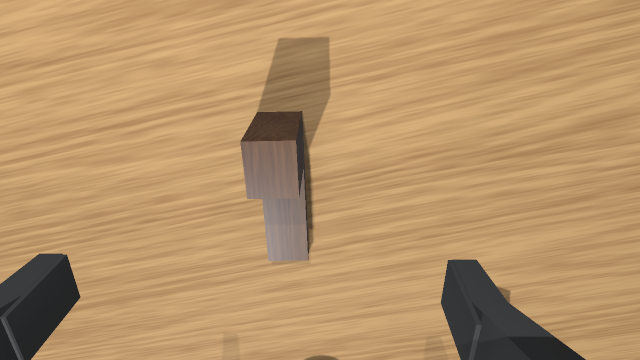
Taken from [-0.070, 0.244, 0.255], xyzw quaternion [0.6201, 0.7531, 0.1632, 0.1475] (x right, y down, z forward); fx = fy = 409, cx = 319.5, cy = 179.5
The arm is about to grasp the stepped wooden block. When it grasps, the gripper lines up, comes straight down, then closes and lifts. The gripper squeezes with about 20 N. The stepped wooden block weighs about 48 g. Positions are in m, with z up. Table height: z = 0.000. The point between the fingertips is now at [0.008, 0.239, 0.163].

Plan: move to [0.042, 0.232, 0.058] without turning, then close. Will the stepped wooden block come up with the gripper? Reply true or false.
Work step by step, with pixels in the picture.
Open fingertips: [173, 200] and [363, 203]
Their height above the table: 0.058 m
Way in: clear.
Between the pads: nothing. They close 0.003 m short of it.
Answer: false
